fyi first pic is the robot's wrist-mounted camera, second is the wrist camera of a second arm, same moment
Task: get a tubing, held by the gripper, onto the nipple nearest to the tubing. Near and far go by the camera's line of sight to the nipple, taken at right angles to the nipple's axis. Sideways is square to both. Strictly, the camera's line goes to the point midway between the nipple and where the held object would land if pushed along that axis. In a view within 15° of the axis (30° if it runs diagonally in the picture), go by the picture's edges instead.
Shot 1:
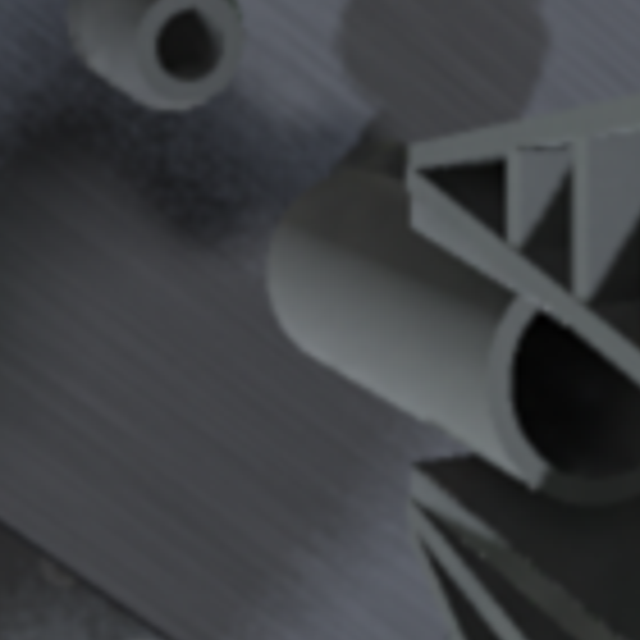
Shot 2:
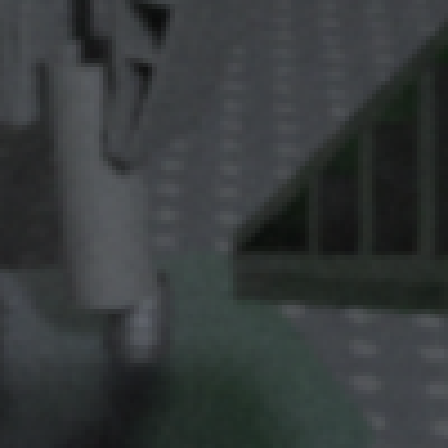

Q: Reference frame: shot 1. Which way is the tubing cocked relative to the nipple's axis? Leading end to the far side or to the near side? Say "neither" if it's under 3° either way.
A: Far side

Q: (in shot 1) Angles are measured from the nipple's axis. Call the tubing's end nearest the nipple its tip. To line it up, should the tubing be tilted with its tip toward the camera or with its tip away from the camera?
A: Tilt it 7° with its tip toward the camera.

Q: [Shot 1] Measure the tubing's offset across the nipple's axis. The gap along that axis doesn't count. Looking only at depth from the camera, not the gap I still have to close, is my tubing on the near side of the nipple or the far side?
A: It's on the near side.

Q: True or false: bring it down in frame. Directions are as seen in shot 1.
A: False

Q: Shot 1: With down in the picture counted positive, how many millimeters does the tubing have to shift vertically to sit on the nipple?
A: -5 mm

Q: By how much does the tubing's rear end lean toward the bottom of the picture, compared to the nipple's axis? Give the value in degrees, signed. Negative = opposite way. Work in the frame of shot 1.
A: -4

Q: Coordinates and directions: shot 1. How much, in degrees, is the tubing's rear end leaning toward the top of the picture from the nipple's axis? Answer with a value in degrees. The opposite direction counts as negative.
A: +4
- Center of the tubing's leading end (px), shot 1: [354, 267]
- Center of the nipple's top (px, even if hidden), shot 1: [451, 250]
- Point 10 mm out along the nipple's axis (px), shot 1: [514, 289]
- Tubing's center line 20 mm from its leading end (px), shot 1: [463, 318]
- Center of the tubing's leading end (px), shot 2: [111, 290]
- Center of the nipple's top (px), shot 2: [141, 276]
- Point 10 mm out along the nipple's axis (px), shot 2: [144, 220]
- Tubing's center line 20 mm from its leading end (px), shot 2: [99, 173]
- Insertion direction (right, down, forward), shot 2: [-0.02, 0.89, 0.45]
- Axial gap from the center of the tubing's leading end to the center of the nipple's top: 1 mm
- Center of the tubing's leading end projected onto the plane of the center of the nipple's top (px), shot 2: [111, 296]
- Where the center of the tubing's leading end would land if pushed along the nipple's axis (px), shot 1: [348, 263]

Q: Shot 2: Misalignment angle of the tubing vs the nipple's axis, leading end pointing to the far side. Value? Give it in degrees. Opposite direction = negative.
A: -1

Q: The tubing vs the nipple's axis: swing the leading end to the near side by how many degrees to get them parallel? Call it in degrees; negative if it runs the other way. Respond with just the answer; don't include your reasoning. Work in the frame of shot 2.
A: -1
